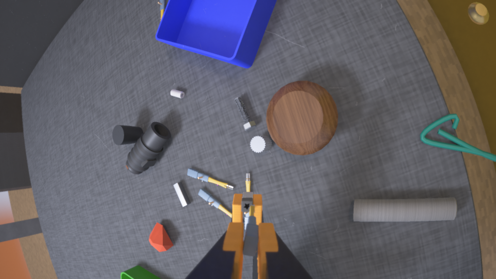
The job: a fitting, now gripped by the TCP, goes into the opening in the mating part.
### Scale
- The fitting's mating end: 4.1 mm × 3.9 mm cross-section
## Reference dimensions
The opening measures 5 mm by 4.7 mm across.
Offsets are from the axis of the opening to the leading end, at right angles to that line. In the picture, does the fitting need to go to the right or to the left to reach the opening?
It needs to go to the left.
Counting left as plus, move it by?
3.3 mm
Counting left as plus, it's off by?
-3.3 mm
